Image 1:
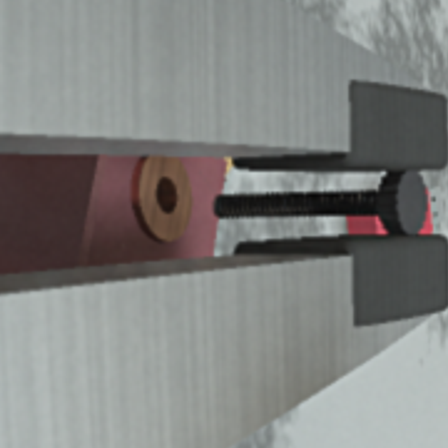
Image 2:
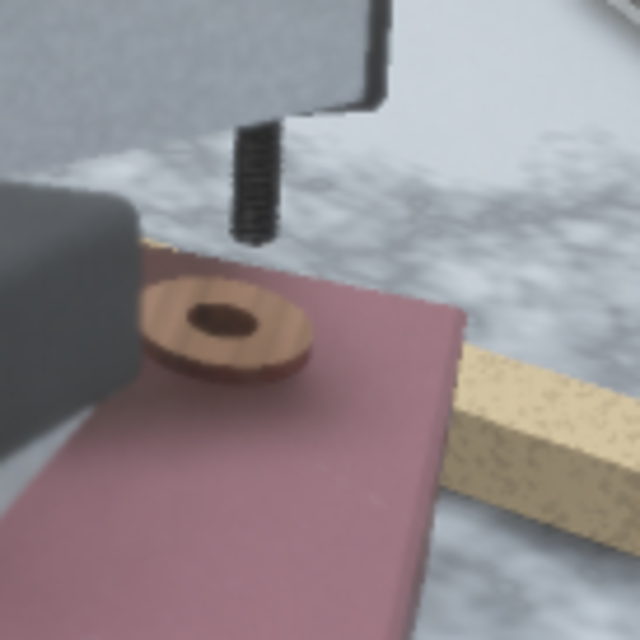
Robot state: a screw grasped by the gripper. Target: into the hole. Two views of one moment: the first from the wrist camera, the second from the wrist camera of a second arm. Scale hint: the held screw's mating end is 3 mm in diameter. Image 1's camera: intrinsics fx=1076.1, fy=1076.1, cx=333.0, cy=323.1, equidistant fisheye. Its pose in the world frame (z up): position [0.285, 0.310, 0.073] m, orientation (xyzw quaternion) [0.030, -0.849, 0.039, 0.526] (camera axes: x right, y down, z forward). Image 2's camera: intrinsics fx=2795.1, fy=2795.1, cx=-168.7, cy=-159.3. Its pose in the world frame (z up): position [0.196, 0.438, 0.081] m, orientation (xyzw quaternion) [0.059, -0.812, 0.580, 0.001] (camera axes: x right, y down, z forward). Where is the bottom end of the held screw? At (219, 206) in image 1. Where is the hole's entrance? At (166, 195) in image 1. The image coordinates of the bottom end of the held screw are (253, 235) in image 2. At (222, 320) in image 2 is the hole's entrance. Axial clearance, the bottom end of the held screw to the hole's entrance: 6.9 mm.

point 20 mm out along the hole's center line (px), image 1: (314, 178)
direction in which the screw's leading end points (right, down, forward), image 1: [-0.85, -0.04, 0.52]
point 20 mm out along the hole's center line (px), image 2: (262, 21)
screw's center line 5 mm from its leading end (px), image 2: (257, 163)
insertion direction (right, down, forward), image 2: [-0.07, 0.94, 0.33]
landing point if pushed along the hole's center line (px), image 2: (240, 336)
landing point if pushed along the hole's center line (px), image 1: (171, 211)
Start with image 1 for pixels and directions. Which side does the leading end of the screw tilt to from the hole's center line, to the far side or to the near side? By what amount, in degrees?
6° to the far side
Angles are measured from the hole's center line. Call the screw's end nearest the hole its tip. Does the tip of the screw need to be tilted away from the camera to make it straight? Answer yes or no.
no
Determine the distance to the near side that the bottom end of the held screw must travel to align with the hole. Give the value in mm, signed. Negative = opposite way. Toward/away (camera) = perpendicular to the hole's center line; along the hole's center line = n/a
0.5
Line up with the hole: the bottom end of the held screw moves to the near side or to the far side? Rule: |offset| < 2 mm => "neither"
neither
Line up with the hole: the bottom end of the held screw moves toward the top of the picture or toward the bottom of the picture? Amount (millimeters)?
2.0 mm up
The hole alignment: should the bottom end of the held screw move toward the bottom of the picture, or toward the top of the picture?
up
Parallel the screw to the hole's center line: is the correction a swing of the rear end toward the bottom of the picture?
no
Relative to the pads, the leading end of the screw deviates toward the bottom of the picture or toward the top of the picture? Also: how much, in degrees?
0°
